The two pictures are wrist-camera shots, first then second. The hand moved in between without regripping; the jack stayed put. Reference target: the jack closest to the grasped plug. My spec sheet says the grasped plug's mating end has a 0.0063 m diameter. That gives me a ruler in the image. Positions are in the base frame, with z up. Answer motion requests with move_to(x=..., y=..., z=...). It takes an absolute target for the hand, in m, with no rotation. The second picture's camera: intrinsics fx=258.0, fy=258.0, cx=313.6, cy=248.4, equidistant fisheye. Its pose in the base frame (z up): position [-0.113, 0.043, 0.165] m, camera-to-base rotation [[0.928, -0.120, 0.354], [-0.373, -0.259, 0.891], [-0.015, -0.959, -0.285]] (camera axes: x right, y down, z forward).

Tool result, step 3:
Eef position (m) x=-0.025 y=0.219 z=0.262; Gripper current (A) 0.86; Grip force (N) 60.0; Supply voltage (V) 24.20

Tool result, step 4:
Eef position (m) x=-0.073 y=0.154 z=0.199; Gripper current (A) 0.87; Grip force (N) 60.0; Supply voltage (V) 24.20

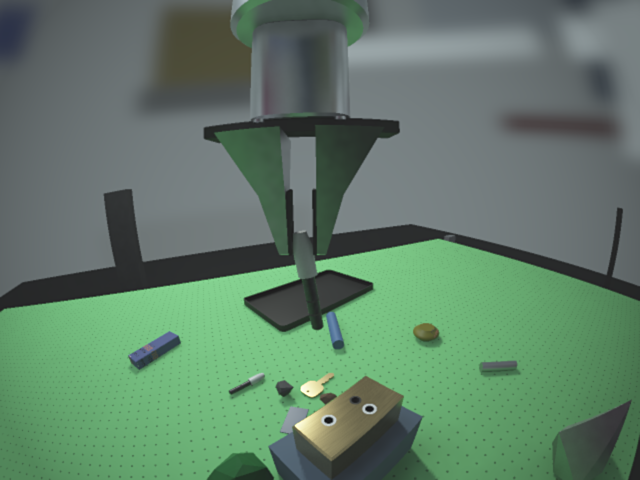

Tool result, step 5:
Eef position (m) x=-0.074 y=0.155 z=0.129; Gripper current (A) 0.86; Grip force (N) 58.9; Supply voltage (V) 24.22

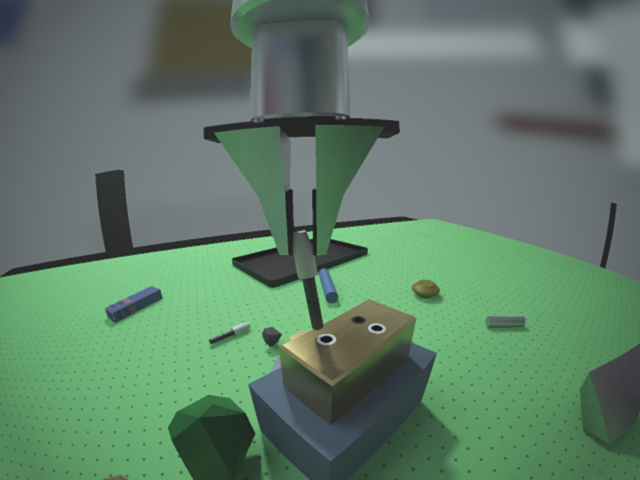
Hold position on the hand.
move_to(x=-0.074, y=0.155, z=0.129)
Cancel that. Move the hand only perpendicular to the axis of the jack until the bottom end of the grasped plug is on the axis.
move_to(x=-0.072, y=0.150, z=0.129)
